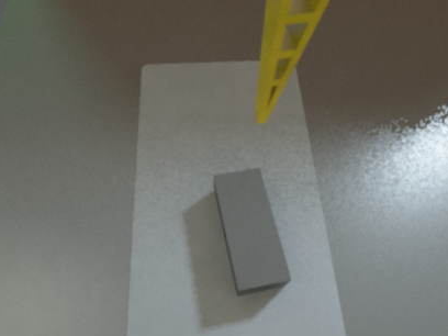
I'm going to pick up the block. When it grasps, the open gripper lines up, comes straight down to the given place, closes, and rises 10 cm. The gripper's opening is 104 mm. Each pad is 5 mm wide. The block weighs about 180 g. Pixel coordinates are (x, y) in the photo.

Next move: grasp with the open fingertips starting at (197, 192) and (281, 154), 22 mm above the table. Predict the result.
A finger catches its edge, and pushes it aside.
